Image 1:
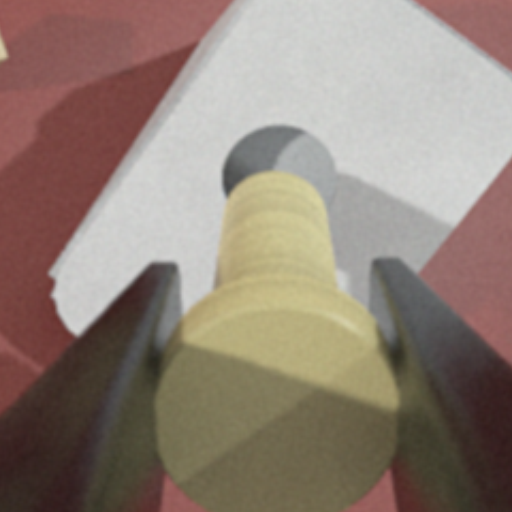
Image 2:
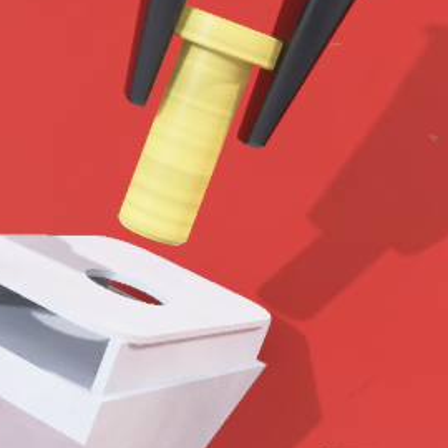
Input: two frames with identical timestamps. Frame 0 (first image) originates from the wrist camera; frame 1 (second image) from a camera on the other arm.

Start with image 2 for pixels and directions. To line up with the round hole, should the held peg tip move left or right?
Left
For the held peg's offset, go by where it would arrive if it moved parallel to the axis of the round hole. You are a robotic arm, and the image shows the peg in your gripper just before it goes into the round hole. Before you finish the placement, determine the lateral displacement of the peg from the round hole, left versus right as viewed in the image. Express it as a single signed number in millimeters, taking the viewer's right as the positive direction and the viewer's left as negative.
+1 mm
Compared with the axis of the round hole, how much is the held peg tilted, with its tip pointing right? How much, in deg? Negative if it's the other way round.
0
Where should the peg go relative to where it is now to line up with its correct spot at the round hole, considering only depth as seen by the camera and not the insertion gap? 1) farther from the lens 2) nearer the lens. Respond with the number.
2
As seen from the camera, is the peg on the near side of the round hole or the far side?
far
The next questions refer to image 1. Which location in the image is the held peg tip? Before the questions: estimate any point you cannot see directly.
[274, 217]
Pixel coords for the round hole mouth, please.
[279, 180]
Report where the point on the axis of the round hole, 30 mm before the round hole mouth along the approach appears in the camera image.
[281, 244]
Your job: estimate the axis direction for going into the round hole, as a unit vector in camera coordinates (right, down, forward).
[-0.02, -0.20, 0.98]
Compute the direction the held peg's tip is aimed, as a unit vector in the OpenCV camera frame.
[-0.02, -0.20, 0.98]
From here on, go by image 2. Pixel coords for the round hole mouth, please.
[127, 286]
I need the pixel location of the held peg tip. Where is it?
[150, 233]
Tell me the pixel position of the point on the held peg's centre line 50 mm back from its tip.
[217, 56]
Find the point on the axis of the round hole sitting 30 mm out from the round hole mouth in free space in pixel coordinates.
[166, 182]
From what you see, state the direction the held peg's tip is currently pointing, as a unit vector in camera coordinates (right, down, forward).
[-0.35, 0.93, 0.13]
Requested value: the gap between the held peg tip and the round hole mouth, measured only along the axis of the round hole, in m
0.016 m
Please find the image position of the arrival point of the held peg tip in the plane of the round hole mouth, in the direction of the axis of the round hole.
[130, 286]
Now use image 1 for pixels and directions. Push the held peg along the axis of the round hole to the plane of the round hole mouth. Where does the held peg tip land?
[274, 187]
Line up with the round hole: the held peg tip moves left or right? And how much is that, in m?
Right, 0.001 m
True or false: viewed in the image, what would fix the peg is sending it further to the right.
True
